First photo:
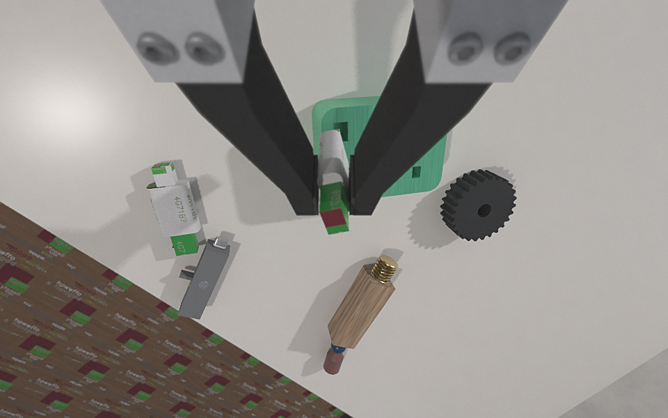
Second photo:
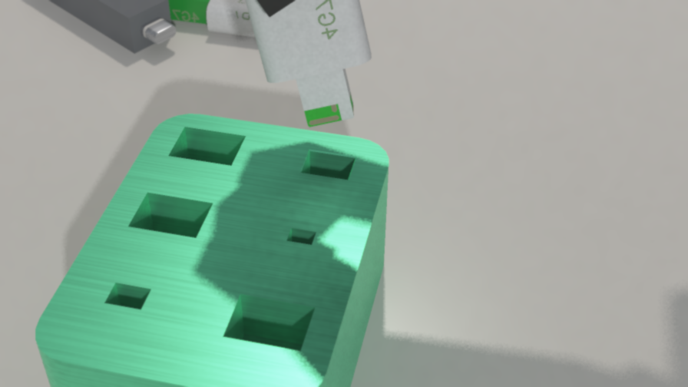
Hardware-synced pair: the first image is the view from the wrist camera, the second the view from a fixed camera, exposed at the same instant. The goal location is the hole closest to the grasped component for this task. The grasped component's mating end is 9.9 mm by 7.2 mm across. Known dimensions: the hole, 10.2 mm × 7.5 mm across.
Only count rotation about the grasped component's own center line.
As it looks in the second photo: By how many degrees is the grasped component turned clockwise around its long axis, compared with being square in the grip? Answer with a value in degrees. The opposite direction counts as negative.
-14.7
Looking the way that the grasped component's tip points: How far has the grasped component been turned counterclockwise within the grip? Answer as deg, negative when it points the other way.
14.7
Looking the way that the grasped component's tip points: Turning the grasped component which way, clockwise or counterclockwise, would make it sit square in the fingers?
Clockwise
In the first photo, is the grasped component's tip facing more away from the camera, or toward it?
Away
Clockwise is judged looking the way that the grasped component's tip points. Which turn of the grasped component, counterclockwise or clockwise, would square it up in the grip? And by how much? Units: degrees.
Clockwise, 14.7°
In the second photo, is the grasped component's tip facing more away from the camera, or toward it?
Away
